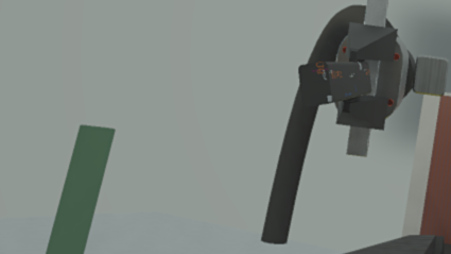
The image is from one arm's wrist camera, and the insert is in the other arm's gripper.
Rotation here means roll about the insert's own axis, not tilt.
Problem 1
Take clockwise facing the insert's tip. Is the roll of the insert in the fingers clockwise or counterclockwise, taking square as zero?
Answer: counterclockwise
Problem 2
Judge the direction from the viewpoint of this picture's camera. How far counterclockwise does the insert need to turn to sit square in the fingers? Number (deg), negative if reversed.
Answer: -15
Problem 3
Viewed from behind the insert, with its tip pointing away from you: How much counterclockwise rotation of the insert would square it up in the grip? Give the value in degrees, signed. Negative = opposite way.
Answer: 15
